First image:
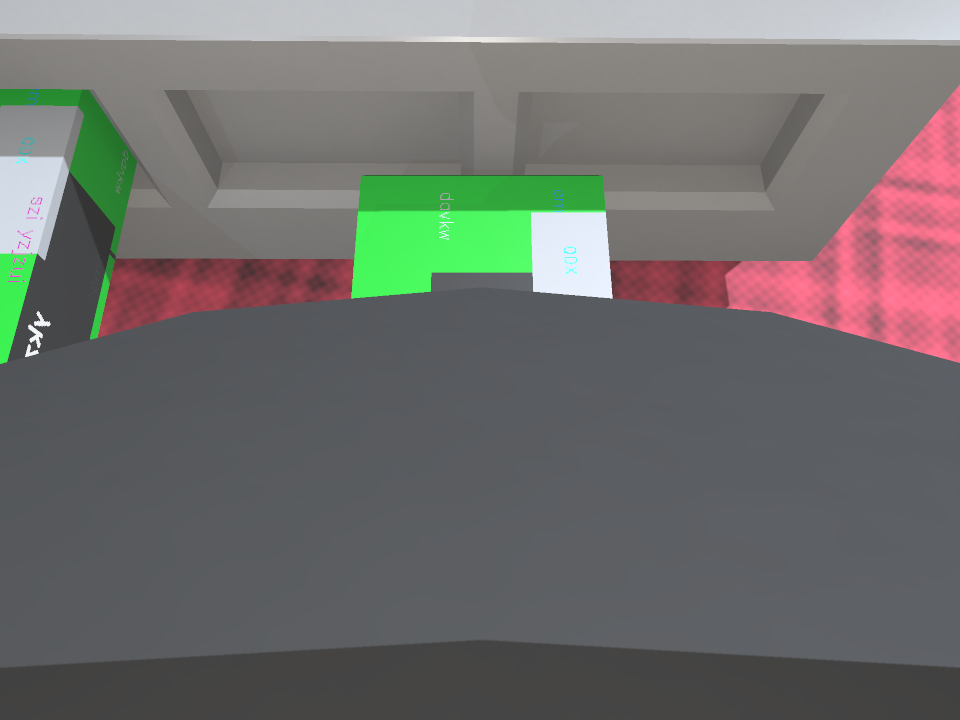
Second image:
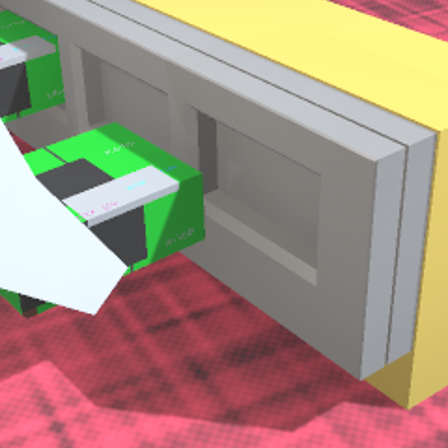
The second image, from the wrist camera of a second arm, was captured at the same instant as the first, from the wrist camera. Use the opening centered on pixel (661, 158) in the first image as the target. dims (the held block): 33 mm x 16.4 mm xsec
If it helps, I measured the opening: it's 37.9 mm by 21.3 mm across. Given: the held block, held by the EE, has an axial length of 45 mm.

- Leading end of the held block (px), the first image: (481, 207)
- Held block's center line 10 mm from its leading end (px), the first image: (481, 266)
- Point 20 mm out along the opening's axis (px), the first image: (676, 282)
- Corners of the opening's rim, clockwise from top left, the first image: (533, 103), (828, 105), (767, 203), (523, 201)
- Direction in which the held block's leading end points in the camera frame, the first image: [0.00, -0.92, 0.39]
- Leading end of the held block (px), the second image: (160, 177)
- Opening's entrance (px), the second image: (247, 190)
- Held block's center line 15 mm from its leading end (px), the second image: (104, 200)
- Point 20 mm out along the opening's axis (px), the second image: (168, 224)
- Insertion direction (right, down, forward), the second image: [0.82, -0.36, 0.45]
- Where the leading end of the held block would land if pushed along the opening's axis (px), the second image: (175, 171)
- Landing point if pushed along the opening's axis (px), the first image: (481, 184)
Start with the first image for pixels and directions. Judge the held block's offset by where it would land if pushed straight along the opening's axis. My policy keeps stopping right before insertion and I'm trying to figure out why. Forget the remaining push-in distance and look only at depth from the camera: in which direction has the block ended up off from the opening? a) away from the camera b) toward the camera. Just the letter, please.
a
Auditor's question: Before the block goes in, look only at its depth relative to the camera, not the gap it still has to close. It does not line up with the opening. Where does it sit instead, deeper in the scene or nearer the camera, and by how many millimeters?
Deeper in the scene, 2.3 mm
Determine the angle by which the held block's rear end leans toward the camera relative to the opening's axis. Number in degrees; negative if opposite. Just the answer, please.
0
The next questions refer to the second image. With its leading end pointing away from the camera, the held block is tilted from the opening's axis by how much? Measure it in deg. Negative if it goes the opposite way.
0
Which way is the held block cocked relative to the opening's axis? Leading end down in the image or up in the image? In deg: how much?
0°
